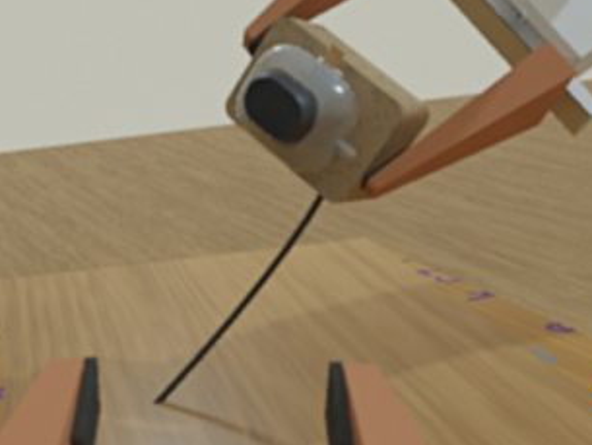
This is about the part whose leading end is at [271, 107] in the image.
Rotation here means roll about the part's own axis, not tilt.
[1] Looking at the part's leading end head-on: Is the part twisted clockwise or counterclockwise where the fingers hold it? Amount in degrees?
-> 11° counterclockwise
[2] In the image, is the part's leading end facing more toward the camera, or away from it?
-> toward
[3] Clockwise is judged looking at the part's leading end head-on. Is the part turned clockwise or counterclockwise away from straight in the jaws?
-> counterclockwise
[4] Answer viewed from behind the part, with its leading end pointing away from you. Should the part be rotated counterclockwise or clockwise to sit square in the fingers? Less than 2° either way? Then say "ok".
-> counterclockwise
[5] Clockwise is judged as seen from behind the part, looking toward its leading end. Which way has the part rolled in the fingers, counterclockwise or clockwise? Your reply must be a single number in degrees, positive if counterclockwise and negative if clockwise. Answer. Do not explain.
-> -11
